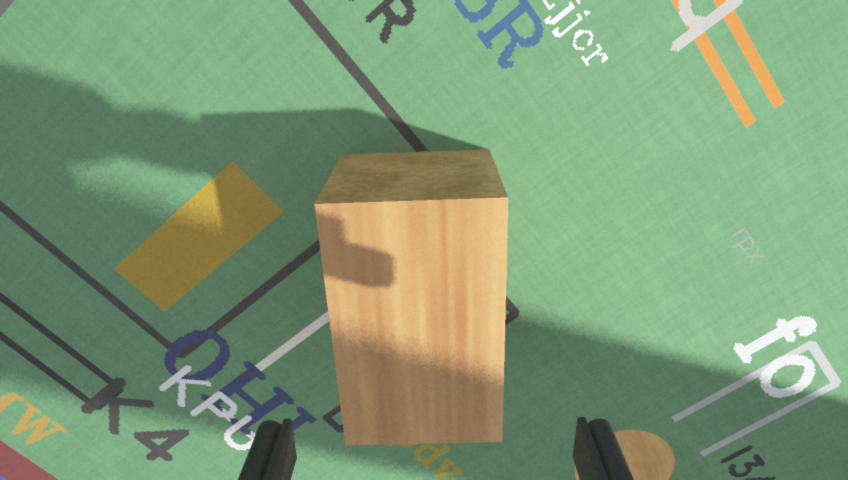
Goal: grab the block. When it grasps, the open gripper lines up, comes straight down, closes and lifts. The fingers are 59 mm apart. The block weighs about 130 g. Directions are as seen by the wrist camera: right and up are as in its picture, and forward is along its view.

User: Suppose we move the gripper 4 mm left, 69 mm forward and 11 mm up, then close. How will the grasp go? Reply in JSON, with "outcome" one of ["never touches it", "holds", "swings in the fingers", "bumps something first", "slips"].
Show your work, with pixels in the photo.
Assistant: Open fingertips: [330, 330] and [506, 328]
Their height above the table: 32 mm
Way in: clear.
The fingers overlap it by 18 mm from their tips.
Width at the pads: 51 mm
Once gripped, the pads press on it head-on.
Weight: about 130 g
Center of mass: [419, 293], 10 mm horizontally from the middle of where it's gripped
The pads can hold that.
Answer: {"outcome": "holds"}

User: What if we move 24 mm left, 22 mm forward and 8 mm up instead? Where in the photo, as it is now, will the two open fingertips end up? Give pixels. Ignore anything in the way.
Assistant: [220, 375] and [455, 374]

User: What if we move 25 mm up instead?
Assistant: [294, 319] and [573, 317]
